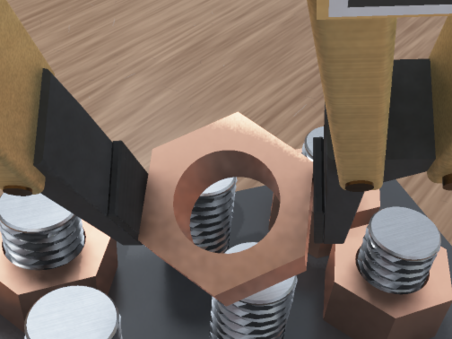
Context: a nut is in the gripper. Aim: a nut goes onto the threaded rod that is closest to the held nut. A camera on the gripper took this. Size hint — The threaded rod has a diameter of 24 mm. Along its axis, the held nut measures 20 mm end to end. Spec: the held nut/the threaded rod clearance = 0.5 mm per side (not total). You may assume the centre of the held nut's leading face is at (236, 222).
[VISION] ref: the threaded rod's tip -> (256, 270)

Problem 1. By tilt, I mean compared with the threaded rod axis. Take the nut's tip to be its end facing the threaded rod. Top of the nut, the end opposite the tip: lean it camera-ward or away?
Away
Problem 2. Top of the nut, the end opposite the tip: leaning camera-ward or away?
Camera-ward
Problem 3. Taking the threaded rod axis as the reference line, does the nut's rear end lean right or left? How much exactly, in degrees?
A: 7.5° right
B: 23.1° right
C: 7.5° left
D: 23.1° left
C
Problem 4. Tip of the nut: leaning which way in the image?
Right
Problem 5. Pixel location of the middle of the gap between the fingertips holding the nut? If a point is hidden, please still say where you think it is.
(232, 211)
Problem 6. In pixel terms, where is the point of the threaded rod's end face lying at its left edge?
(218, 265)
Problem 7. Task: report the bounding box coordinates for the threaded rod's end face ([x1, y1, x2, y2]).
[218, 242, 294, 300]
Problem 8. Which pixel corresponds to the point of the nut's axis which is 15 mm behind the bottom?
(229, 207)
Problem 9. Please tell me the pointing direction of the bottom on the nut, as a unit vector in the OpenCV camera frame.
[0.06, 0.24, 0.97]
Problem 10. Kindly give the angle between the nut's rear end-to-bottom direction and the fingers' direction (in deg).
0.0
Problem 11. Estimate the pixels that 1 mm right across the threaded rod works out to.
3.5
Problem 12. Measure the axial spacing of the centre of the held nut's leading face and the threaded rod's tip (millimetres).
18
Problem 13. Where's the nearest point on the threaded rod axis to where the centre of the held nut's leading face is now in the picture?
(263, 225)
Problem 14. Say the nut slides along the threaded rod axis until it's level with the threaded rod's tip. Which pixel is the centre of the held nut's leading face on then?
(231, 267)
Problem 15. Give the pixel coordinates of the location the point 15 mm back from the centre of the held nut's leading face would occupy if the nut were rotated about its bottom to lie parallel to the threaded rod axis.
(242, 178)
